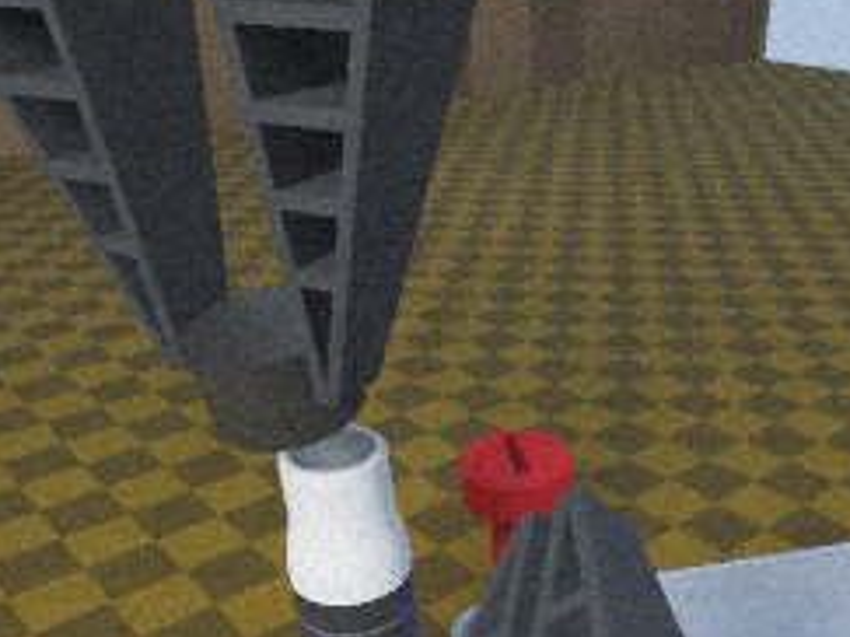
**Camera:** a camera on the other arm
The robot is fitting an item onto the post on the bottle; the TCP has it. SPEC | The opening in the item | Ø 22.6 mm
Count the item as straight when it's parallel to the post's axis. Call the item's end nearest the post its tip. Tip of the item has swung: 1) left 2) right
2
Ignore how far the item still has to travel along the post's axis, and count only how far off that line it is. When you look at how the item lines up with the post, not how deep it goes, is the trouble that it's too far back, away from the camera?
No
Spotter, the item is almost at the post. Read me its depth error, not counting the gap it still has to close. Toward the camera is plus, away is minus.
+9 mm
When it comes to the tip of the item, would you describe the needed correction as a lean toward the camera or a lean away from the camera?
Toward
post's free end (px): [332, 448]
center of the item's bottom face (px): [291, 408]
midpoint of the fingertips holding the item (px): [274, 373]
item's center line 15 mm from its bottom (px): [265, 335]
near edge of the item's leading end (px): [299, 450]
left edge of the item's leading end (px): [216, 426]
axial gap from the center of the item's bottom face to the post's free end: 14 mm
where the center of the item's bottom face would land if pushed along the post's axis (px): [304, 477]
